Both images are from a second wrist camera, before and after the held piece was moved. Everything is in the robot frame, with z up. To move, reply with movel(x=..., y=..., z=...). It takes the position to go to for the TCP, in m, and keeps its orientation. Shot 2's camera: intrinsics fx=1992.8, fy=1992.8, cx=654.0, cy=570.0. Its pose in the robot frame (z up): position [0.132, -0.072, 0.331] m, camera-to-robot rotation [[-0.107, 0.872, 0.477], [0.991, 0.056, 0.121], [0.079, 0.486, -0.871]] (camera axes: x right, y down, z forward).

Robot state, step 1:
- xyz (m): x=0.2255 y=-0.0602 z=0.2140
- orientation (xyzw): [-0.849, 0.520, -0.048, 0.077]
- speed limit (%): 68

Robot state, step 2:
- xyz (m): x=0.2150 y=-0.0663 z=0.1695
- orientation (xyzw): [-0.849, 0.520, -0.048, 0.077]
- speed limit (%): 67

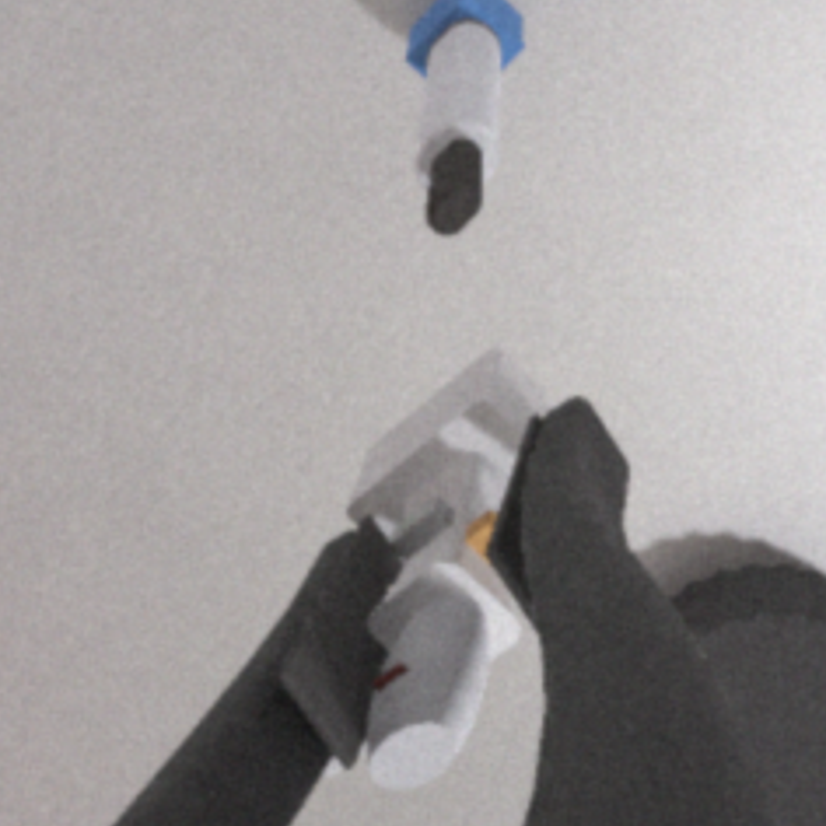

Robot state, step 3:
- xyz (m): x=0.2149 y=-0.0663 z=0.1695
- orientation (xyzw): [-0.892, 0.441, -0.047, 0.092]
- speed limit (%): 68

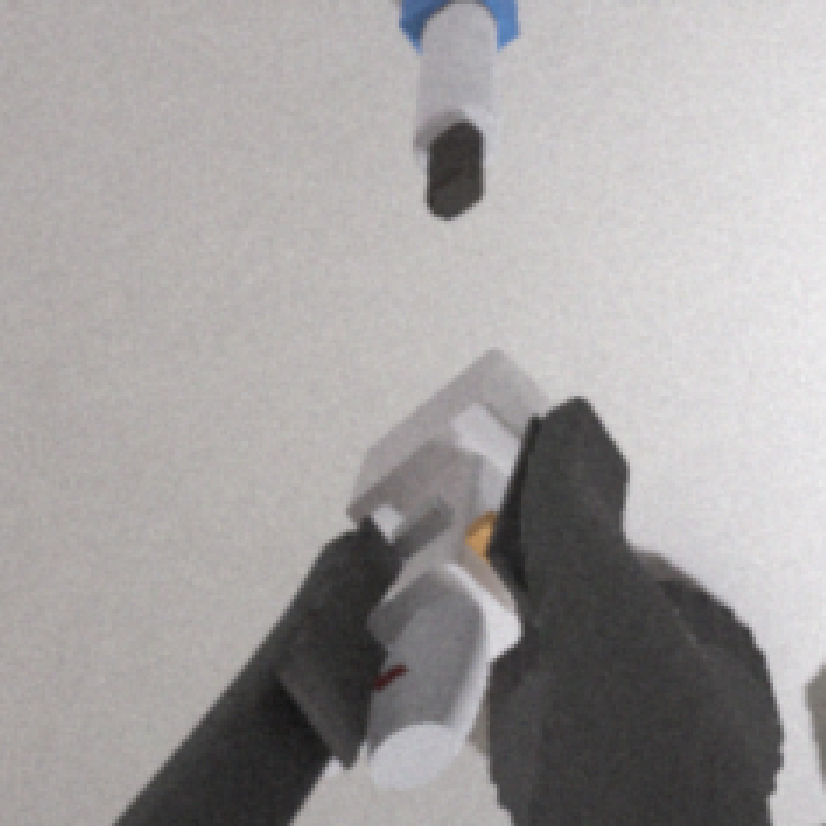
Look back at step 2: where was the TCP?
x=0.2150 y=-0.0663 z=0.1695

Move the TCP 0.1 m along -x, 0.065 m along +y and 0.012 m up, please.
movel(x=0.1149, y=-0.0013, z=0.1815)
